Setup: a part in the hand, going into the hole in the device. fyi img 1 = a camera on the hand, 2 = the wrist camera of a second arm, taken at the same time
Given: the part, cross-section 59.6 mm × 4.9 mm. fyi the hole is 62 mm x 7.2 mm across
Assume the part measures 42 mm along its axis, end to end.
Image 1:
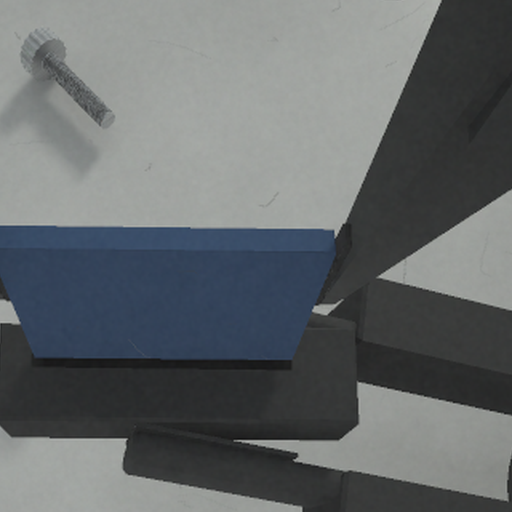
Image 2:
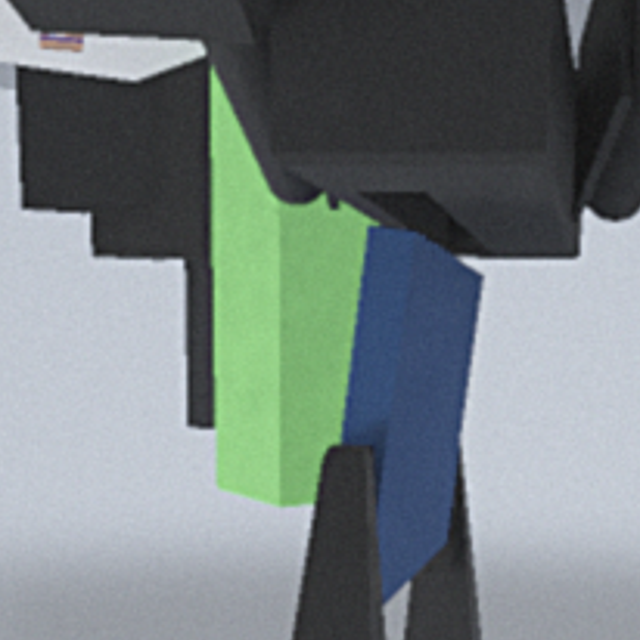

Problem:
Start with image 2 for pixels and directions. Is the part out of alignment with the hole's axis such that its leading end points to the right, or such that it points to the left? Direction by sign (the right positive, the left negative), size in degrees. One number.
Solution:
7
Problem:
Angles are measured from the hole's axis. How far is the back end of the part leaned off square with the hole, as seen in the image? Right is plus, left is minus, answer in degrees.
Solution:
-7°
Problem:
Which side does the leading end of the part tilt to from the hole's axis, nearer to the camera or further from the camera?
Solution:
nearer
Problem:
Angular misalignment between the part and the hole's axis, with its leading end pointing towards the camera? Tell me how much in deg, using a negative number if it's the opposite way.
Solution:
2
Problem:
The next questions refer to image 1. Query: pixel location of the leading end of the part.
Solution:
(163, 349)
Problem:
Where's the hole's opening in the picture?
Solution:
(162, 354)
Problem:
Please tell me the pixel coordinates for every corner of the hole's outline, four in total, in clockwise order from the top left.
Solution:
(32, 338), (291, 341), (292, 370), (30, 367)
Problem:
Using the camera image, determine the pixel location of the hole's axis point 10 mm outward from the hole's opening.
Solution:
(162, 338)
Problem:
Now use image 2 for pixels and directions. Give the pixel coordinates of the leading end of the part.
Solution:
(437, 254)
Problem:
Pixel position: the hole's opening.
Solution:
(438, 229)
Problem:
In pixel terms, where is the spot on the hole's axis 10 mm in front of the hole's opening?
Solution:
(436, 309)
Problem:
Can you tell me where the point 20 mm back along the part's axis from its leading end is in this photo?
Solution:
(416, 411)
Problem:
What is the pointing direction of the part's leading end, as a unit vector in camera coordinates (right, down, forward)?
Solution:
[0.14, -0.98, -0.14]
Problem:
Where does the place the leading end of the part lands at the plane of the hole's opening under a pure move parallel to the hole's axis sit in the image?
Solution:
(438, 229)
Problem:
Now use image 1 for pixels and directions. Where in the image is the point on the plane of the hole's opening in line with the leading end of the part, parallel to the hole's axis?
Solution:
(163, 354)
